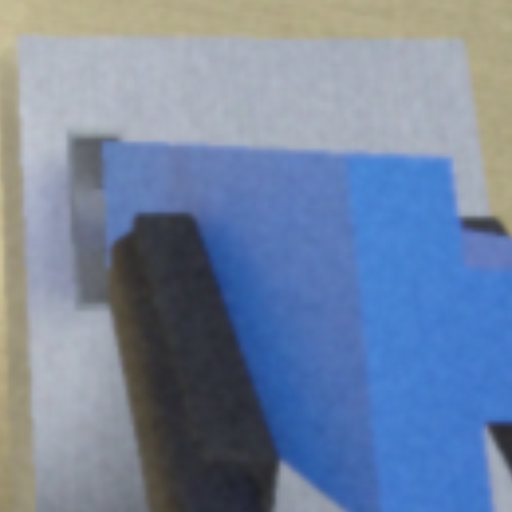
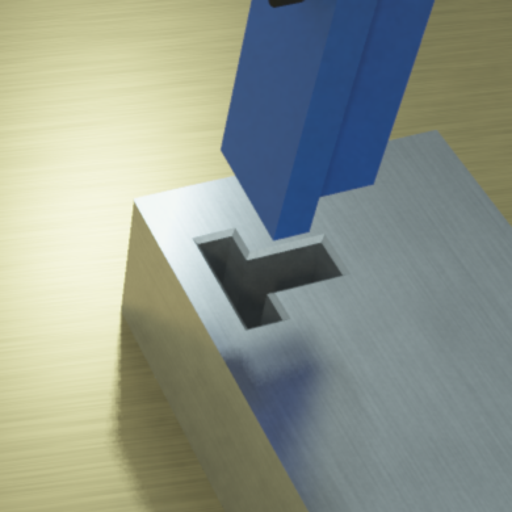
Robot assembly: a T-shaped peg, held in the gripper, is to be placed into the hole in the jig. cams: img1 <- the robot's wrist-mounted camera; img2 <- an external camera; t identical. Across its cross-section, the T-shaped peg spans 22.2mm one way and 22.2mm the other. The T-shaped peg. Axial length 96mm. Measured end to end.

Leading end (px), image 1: (195, 234)
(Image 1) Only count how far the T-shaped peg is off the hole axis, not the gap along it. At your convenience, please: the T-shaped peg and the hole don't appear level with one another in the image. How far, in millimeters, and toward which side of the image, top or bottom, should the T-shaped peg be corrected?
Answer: Toward the top, 1.9 mm
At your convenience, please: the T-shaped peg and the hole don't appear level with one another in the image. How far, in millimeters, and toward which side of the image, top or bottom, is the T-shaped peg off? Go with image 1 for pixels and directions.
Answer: Toward the bottom, 1.9 mm
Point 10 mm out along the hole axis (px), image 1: (171, 218)
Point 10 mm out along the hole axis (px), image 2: (287, 230)
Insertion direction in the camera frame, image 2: [-0.01, 0.63, 0.78]
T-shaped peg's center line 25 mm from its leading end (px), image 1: (246, 250)
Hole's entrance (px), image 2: (278, 268)
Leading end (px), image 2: (304, 180)
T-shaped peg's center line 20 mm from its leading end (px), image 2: (328, 95)
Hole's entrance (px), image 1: (156, 218)
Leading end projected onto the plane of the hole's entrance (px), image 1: (157, 232)
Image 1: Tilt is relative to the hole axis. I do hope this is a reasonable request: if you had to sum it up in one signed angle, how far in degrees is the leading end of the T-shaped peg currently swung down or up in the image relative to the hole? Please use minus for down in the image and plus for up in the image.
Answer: +3°
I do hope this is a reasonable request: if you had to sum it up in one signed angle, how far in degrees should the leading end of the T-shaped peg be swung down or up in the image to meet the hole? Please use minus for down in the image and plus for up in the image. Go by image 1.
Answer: -3°
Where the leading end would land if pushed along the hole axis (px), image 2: (282, 275)
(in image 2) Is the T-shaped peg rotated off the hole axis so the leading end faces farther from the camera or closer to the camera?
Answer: Farther
